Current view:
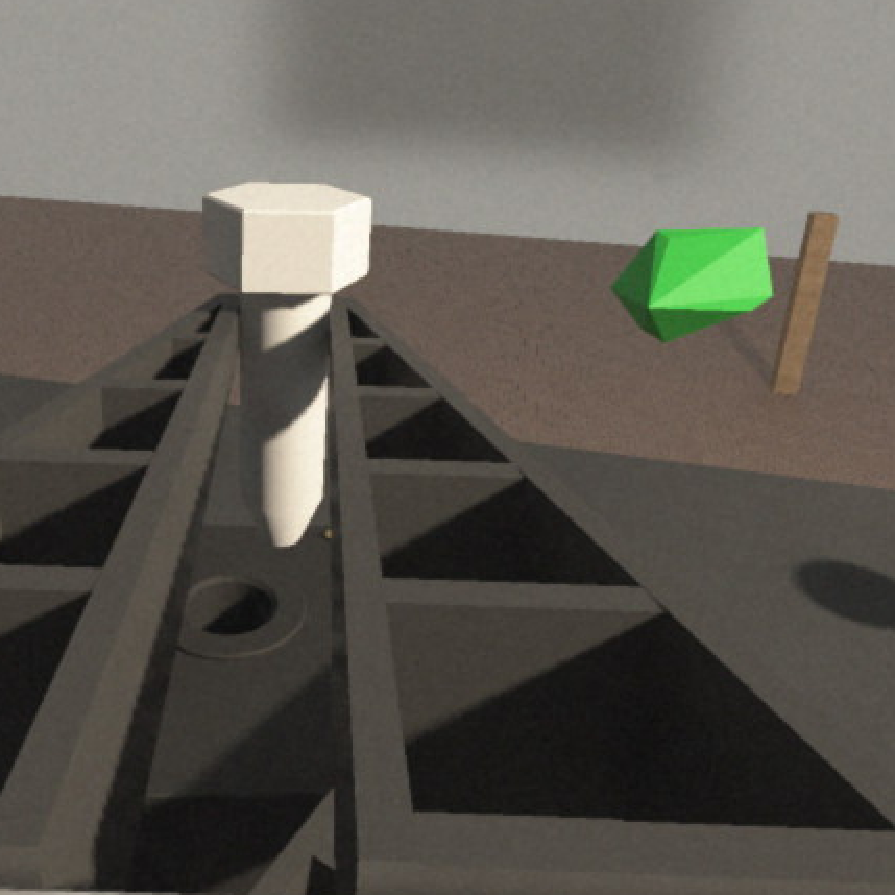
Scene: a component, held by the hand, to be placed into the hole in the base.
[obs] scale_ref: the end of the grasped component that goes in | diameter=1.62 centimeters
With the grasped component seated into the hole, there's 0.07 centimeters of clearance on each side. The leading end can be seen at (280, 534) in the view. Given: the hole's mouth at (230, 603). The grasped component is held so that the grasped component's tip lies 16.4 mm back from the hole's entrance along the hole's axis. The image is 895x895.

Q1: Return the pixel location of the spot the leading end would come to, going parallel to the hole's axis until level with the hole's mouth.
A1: (278, 603)
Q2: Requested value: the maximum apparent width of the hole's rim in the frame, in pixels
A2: 86
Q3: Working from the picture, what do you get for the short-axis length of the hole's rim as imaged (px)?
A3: 54
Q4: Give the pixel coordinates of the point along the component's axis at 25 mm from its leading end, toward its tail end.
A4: (282, 420)
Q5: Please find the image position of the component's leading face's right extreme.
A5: (300, 534)
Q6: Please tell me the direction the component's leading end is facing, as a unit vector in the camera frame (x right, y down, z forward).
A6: [-0.03, 0.94, 0.34]
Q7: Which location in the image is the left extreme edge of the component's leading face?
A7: (259, 534)
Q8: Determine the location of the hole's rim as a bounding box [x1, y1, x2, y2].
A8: [187, 578, 272, 631]
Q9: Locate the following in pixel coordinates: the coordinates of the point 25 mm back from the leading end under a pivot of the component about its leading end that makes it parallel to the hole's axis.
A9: (282, 420)
